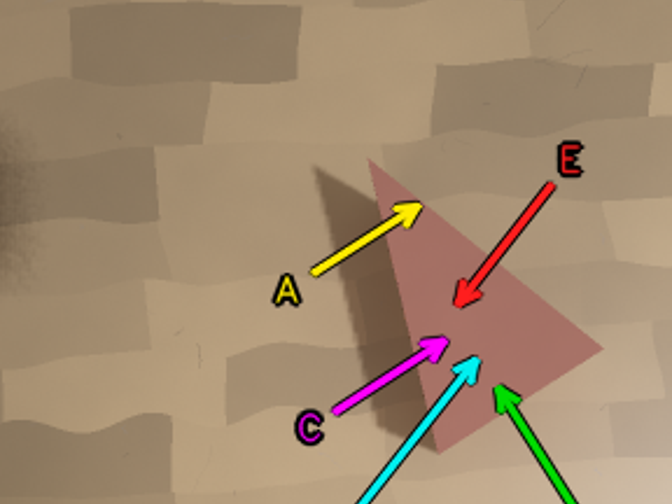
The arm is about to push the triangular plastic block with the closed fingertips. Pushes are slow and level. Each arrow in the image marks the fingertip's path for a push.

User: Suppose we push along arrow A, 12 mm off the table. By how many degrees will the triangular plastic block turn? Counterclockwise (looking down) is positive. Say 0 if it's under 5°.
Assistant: -31
